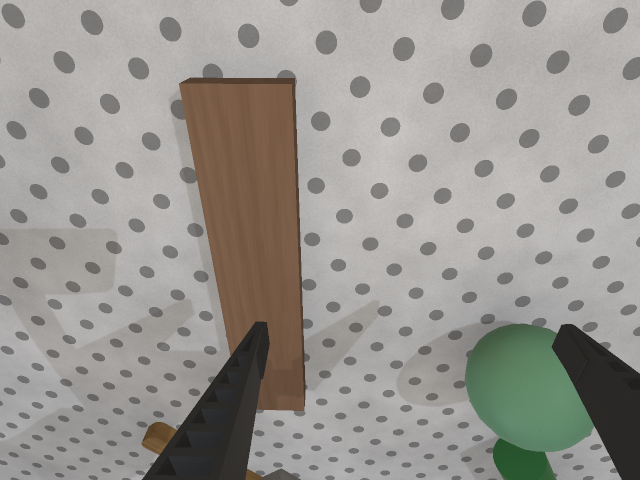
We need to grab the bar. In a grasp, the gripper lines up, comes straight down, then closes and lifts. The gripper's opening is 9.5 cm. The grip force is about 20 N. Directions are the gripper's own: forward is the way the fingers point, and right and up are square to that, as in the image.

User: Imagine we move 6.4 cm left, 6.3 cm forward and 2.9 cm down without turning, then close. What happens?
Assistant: It's held firmly, and lifts cleanly.

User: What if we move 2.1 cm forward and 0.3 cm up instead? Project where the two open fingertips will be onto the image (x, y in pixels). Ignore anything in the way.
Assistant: (276, 286) and (531, 287)

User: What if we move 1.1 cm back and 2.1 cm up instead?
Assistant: (255, 309) and (600, 312)

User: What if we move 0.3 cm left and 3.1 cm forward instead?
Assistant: (272, 276) and (508, 277)

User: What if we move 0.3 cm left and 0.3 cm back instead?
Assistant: (256, 340) and (550, 343)

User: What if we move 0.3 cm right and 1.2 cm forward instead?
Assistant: (282, 309) and (549, 311)

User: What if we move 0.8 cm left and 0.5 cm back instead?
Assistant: (240, 343) and (536, 347)
